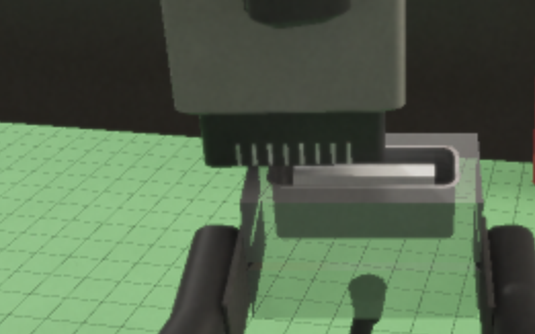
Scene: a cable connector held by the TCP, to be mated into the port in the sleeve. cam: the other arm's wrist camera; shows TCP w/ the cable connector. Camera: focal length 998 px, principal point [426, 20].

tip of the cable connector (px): [296, 150]
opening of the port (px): [364, 166]
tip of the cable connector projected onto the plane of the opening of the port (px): [297, 162]
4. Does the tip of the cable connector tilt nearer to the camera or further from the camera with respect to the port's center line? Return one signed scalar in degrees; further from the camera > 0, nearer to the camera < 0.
-2
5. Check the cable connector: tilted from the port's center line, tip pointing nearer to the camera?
yes
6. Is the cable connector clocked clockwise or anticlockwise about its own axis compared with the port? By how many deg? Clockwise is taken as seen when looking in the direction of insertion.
2° anticlockwise
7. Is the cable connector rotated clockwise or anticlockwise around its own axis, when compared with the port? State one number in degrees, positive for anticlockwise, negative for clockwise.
+2
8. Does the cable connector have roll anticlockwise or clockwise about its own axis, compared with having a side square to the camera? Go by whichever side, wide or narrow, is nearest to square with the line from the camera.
clockwise
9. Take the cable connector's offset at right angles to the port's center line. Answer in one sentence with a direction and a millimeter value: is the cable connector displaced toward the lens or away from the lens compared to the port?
It is displaced 1.8 mm away from the lens.
